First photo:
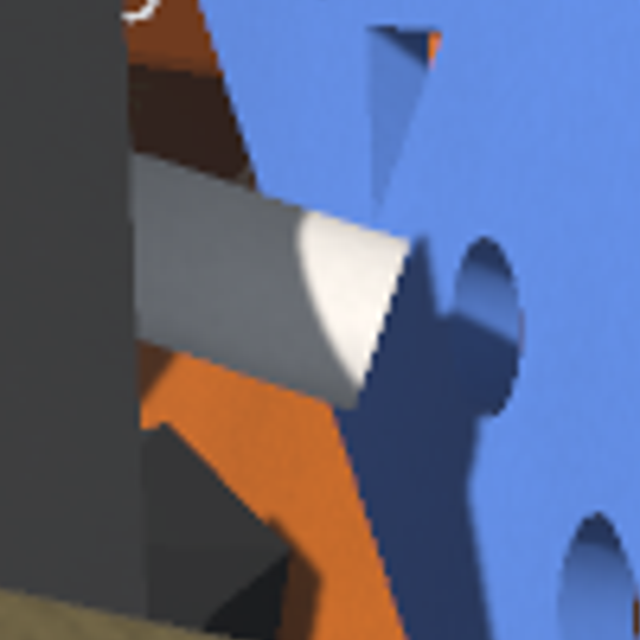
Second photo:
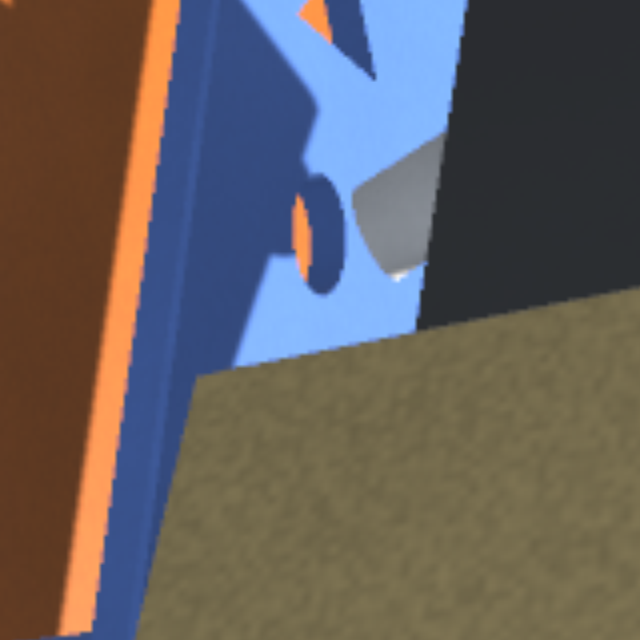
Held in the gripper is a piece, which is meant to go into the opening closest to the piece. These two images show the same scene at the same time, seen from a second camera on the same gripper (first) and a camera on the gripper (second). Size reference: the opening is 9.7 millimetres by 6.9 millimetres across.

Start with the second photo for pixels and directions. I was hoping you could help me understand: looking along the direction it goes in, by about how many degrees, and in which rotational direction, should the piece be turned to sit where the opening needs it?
14° counterclockwise
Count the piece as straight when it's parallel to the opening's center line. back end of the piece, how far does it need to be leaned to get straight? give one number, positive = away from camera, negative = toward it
-11°
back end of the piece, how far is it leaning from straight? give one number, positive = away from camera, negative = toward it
+11°
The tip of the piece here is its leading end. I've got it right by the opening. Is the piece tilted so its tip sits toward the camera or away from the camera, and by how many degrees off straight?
Tip toward the camera, 11°
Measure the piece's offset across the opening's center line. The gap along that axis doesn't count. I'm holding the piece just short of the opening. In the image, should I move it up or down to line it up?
up
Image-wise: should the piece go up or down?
Up
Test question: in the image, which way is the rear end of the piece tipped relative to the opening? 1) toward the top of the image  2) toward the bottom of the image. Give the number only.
1
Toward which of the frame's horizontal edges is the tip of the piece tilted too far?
Toward the bottom edge
